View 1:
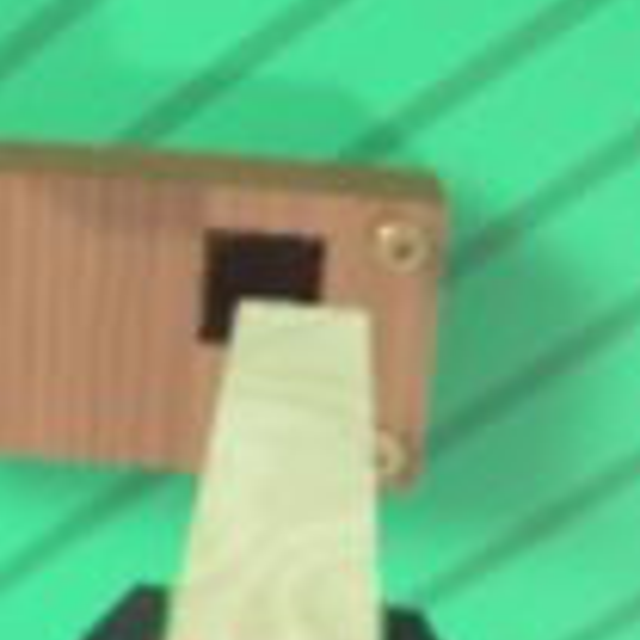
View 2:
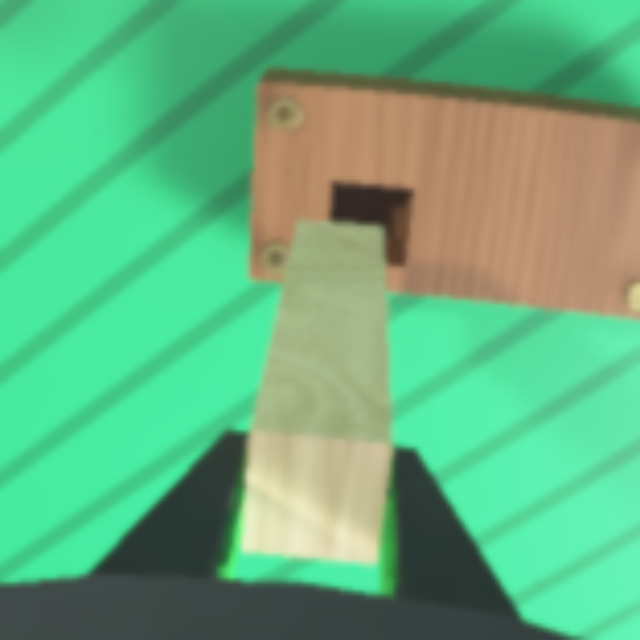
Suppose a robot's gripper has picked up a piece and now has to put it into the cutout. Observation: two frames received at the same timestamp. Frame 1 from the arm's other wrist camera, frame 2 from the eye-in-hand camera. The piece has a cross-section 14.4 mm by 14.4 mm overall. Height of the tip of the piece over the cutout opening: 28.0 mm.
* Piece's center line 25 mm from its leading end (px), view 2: [332, 314]
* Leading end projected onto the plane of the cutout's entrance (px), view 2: [340, 220]
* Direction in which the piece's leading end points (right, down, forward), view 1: [0.15, -0.47, 0.87]
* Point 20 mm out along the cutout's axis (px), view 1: [253, 338]
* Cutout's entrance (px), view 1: [261, 291]
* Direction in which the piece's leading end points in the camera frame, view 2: [0.15, -0.47, 0.87]

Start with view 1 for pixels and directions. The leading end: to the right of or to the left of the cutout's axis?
Right

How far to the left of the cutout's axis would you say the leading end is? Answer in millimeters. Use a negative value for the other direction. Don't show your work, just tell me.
-6
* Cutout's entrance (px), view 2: [369, 224]
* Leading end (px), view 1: [299, 366]
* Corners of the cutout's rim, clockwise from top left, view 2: [331, 180], [414, 188], [406, 267], [325, 259]
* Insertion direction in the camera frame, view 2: [0.15, -0.47, 0.87]
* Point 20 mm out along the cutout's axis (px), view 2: [369, 254]
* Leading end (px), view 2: [336, 263]
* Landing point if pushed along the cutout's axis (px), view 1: [305, 297]
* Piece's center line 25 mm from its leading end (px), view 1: [292, 447]
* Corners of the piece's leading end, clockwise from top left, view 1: [240, 301], [368, 312], [356, 431], [232, 419]
